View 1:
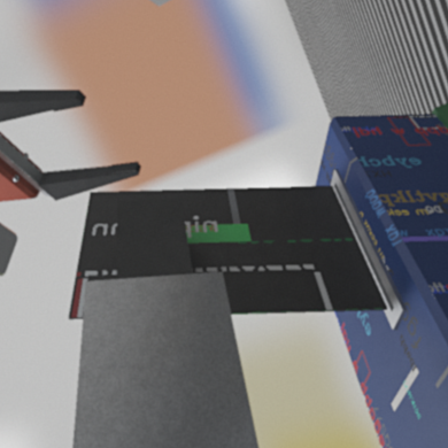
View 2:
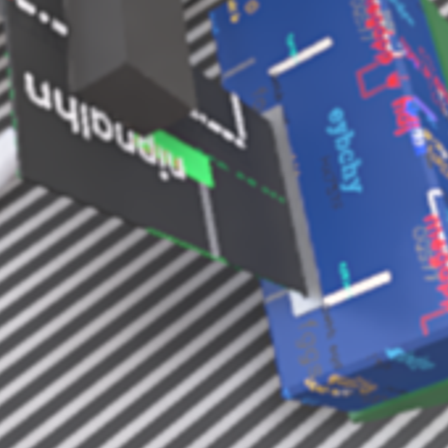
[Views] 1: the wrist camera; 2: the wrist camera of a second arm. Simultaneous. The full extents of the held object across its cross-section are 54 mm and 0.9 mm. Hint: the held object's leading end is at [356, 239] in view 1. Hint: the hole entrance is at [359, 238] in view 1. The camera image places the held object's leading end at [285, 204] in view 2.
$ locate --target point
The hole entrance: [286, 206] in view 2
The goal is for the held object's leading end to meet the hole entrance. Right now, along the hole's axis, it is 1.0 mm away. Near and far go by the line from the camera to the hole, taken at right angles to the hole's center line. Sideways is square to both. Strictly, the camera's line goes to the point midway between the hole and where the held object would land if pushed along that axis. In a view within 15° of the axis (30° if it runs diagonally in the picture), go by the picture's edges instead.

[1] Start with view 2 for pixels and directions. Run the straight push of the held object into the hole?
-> Yes. It's lined up and straight, so slide it straight in.
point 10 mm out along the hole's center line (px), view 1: [327, 239]
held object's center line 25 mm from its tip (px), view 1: [276, 241]
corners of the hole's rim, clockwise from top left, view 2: [266, 123], [271, 120], [309, 296], [302, 299]
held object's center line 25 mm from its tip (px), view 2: [227, 171]
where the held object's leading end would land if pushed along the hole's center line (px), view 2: [288, 205]
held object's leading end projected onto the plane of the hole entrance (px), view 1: [359, 239]
